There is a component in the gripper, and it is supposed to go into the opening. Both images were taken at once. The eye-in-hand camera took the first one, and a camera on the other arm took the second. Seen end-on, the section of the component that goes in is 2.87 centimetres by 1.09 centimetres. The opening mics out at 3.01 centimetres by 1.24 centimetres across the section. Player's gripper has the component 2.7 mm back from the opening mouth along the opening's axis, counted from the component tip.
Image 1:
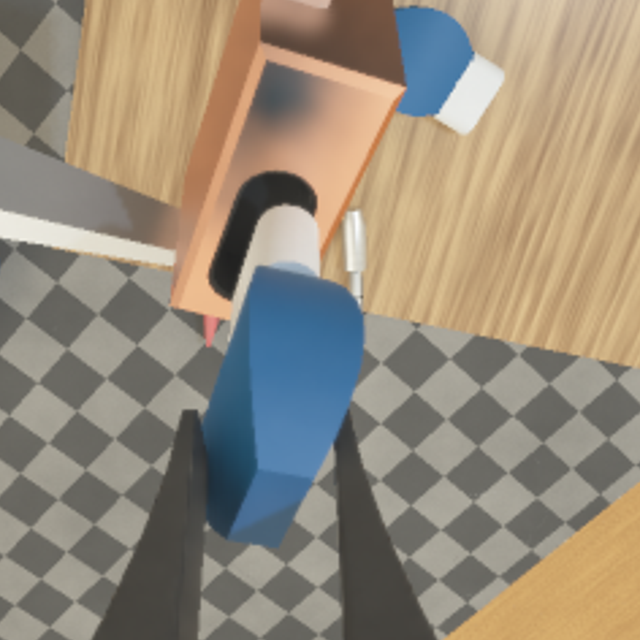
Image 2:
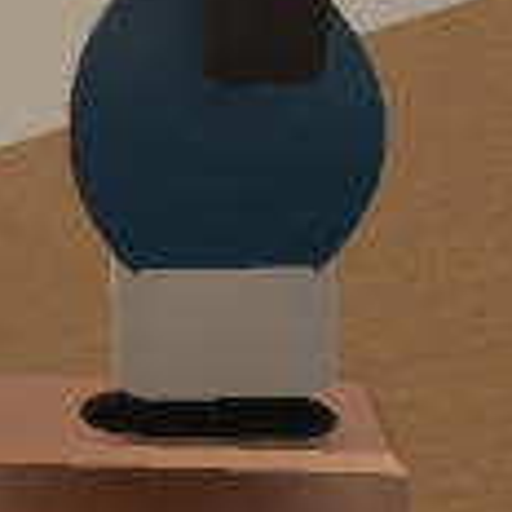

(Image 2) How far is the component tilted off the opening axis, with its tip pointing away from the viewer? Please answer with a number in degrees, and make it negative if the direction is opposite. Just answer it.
1

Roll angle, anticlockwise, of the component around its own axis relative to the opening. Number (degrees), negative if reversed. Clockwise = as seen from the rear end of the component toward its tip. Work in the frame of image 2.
3

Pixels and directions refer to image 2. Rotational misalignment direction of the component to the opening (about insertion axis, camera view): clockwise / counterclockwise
counterclockwise

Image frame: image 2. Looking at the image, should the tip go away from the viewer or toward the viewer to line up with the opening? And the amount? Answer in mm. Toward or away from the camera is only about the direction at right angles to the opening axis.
toward, 3 mm

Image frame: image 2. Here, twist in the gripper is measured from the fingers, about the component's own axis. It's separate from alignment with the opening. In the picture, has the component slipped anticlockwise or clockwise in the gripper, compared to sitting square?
clockwise

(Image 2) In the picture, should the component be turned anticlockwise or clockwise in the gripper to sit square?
anticlockwise
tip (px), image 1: (273, 265)
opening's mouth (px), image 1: (260, 242)
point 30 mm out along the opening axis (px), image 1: (257, 366)
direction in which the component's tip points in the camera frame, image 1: [0.03, -0.75, 0.66]
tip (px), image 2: (224, 381)
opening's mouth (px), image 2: (208, 413)
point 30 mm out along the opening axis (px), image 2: (210, 167)
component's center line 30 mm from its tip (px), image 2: (220, 142)
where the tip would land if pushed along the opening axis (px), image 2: (224, 403)
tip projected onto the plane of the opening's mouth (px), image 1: (273, 255)
